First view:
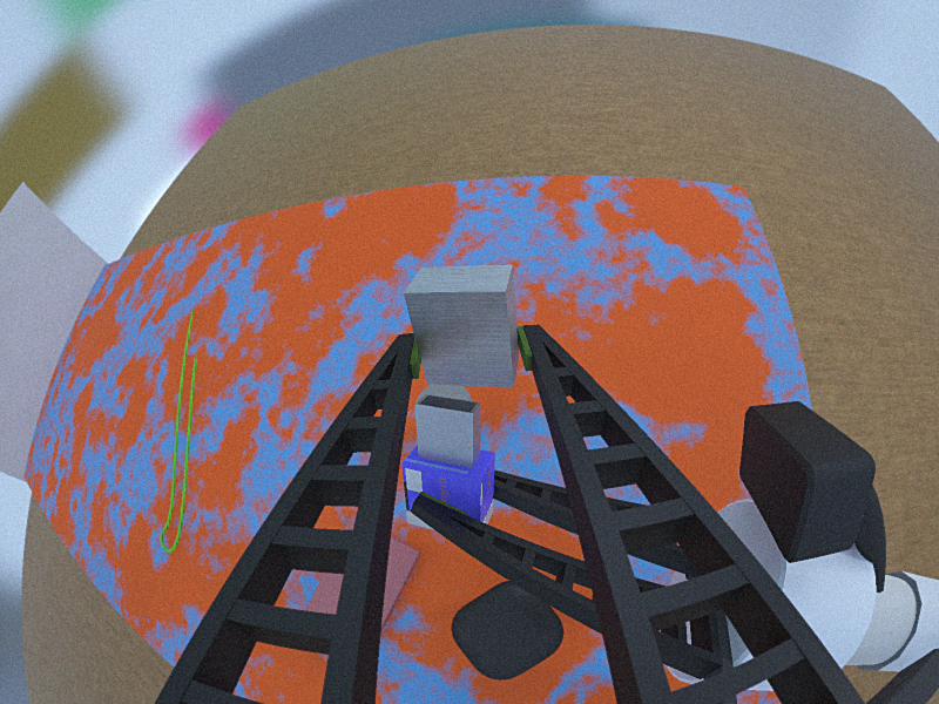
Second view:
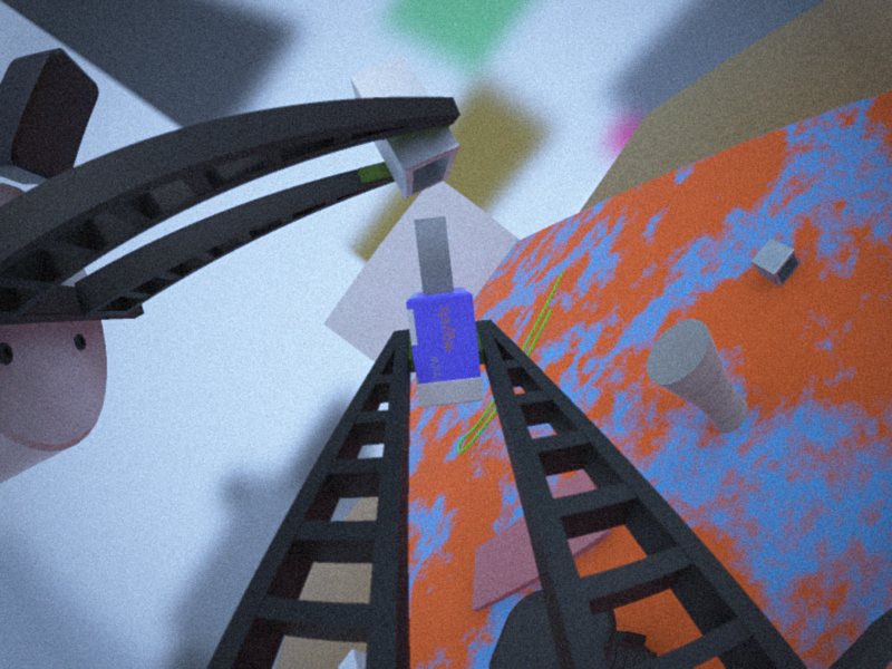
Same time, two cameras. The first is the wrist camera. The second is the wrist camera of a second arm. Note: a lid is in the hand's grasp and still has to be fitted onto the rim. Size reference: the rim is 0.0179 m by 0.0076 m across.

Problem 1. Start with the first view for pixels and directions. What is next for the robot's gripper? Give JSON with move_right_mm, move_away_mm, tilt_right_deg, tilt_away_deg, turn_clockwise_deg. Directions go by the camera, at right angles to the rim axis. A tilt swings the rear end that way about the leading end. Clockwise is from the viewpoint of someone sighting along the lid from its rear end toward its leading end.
{"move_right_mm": -7.5, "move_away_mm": 1.4, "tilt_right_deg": 8, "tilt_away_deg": 20, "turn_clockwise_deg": 5}
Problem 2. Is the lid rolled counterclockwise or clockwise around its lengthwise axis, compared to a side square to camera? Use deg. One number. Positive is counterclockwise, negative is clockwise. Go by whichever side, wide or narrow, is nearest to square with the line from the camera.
-17
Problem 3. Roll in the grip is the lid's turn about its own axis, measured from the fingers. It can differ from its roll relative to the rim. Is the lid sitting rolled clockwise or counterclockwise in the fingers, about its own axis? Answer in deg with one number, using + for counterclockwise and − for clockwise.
-14
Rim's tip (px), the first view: [448, 403]
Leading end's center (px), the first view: [474, 370]
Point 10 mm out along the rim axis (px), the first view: [447, 371]
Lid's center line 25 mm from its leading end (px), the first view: [461, 292]
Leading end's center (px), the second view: [429, 175]
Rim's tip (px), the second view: [430, 222]
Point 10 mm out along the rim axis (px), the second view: [425, 186]
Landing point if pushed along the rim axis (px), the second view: [434, 217]
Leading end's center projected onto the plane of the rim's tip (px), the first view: [473, 405]
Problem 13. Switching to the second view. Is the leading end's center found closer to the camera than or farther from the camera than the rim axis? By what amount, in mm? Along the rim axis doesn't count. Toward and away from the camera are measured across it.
Closer, 7.5 mm
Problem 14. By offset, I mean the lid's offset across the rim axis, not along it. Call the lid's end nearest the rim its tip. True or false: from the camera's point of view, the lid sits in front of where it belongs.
True
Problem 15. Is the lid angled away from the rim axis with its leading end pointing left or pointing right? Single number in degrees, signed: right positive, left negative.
21
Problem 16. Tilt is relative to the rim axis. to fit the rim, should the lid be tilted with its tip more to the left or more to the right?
left
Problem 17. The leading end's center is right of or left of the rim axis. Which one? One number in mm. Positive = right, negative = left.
1.3
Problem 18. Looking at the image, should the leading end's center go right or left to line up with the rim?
Left
